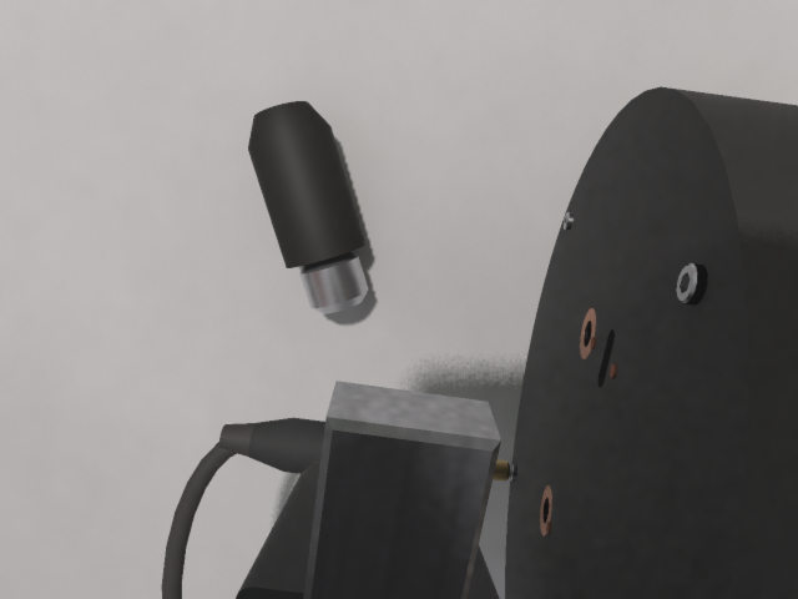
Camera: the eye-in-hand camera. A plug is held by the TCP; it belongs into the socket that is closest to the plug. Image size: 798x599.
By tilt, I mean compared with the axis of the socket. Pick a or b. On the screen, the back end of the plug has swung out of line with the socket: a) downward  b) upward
a
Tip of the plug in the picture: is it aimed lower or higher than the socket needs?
higher
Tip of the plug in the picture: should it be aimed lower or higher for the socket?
lower
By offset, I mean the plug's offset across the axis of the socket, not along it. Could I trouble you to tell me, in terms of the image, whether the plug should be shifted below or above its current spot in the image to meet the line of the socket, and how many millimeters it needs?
Below, 5.6 mm
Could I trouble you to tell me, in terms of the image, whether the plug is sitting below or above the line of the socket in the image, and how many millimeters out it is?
Above, 5.6 mm
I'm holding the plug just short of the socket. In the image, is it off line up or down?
up
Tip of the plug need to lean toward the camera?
Yes
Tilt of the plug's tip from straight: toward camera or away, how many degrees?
Away, 5°
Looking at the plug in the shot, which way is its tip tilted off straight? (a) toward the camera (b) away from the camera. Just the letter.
b
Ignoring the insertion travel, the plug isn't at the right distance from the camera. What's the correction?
Bring it closer to the camera.
